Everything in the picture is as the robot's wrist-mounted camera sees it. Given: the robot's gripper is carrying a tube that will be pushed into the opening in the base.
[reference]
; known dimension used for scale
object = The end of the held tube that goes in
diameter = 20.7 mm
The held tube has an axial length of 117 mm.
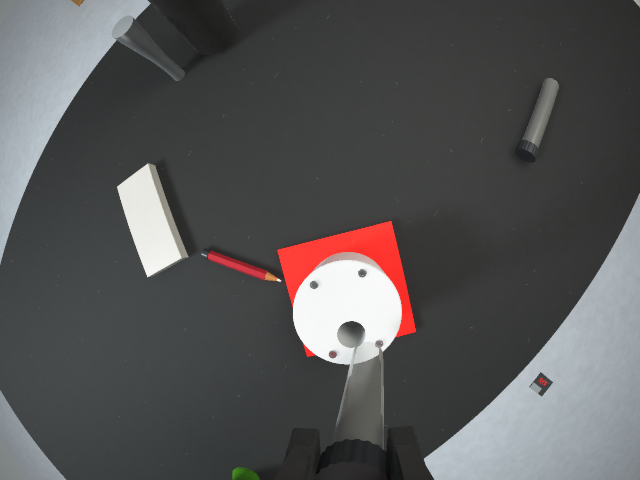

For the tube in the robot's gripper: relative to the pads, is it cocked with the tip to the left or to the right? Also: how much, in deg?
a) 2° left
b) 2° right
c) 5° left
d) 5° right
d
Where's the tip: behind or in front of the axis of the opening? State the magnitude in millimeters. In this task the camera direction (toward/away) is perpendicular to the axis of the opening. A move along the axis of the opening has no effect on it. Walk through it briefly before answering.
Tip at [367, 355], opening at [351, 334]
Gap along the axis ≈ 25.4 mm
Pushed straight in, it lands at [365, 341]
Its miss has a component of 8.2 px away from the viewer
Scale that way ≈ 1.23 px/mm
Offset = 8.2 / 1.23 = 6.7 mm
Answer: Behind, 6.7 mm
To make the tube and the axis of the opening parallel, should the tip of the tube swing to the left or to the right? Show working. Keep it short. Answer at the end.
Tip at [367, 355]
50 mm back along its center line: [363, 392]
If it were straight, that would be at [372, 392]
The difference has a component of 8.6 px to the left
At about 1.92 px/mm, that's 8.6 / 1.92 = 4.5 mm
Its tail end leans asin(4.5 / 50) = 5° that way, so its tip points to the right
Answer: Left
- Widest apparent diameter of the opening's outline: 29 px
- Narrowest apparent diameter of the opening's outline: 27 px
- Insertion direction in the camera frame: [0.07, -0.04, 1.00]
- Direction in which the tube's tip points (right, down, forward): [0.16, -0.05, 0.99]
